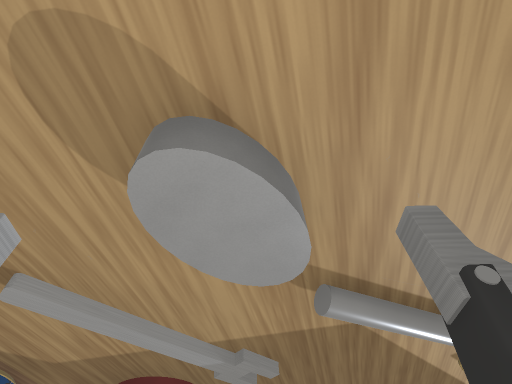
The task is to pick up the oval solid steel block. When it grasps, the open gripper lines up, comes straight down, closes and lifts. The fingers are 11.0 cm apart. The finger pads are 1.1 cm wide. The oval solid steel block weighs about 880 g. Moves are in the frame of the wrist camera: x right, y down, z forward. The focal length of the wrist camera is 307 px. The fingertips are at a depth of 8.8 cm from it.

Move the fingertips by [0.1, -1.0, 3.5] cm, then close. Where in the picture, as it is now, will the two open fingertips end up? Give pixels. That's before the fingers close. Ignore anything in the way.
[85, 191] and [361, 187]

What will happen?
It slips out of the fingers as they lift.

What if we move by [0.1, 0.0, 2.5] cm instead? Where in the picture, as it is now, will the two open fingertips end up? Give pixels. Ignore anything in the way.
[72, 219] and [372, 213]

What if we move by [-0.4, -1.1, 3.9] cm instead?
[79, 189] and [347, 185]
